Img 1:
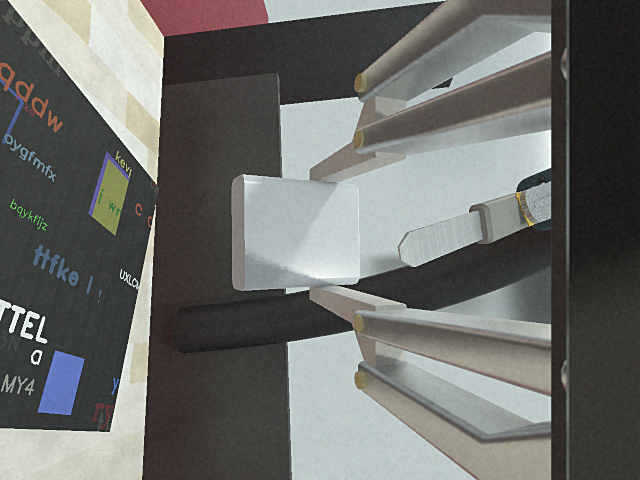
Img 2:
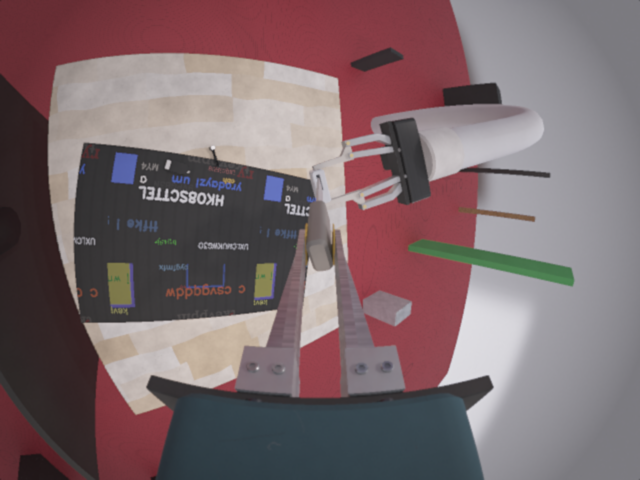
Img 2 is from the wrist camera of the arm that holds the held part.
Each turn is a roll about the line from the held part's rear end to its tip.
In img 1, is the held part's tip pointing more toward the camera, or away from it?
toward

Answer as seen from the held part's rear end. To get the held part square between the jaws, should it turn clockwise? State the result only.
yes
